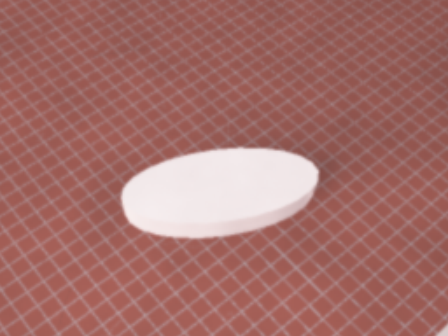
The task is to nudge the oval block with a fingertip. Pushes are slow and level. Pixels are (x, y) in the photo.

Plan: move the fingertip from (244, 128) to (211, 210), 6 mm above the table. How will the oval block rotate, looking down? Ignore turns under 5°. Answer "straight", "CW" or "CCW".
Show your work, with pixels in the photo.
In the photo, it goes mostly down.
The center of mass is at (220, 192).
The push's line passes through the center of mass.
Pushing down, through the center of mass, slides it with almost no turn.
Answer: straight
